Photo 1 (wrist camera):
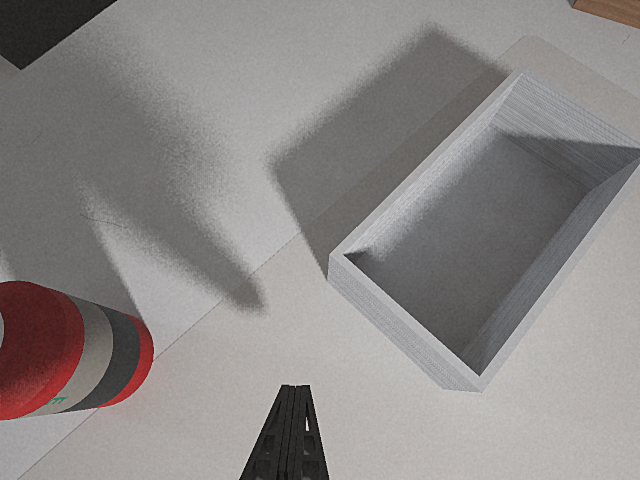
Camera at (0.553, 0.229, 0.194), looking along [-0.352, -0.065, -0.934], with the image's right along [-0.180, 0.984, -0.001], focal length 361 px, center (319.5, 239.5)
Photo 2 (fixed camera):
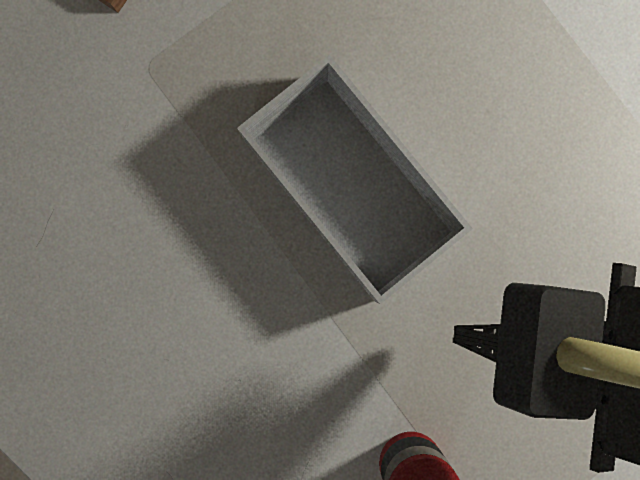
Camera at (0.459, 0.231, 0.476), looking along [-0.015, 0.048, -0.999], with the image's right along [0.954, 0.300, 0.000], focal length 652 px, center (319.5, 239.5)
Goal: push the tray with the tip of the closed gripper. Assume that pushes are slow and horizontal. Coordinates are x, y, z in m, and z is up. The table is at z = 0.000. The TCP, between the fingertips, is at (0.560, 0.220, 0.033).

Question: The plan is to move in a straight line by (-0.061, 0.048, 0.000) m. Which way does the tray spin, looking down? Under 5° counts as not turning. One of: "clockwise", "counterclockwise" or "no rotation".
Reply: no rotation

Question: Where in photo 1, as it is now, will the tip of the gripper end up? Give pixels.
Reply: (424, 273)
